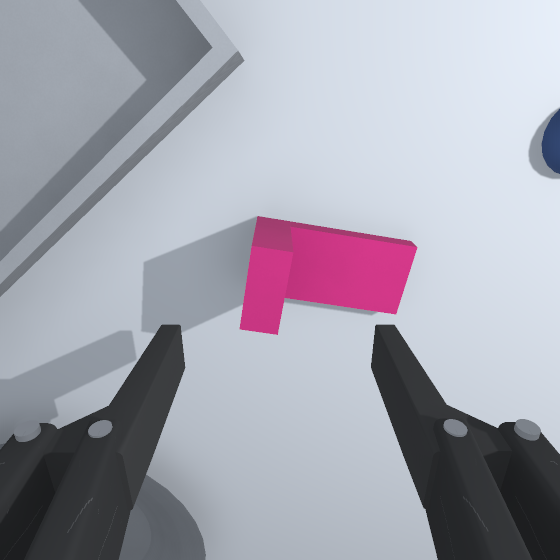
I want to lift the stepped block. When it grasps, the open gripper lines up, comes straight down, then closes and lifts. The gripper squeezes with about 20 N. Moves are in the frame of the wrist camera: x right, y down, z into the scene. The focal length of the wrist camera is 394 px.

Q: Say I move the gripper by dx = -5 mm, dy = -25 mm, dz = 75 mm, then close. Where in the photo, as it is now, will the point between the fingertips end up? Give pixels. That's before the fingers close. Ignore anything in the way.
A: (270, 274)

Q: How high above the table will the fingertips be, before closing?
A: 21 mm

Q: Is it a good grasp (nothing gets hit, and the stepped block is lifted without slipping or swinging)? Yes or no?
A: Yes

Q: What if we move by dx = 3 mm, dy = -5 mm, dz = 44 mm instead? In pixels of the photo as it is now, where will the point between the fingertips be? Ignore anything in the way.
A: (285, 319)

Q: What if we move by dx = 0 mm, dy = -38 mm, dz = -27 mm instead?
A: (277, 220)

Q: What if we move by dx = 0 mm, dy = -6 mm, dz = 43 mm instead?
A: (278, 316)

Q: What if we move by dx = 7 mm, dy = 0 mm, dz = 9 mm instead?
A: (298, 342)

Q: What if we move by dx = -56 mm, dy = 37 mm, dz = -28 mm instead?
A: (61, 507)

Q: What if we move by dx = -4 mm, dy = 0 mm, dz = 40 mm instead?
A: (269, 331)

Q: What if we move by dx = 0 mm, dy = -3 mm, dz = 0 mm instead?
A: (278, 338)

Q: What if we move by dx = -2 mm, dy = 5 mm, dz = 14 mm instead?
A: (273, 354)
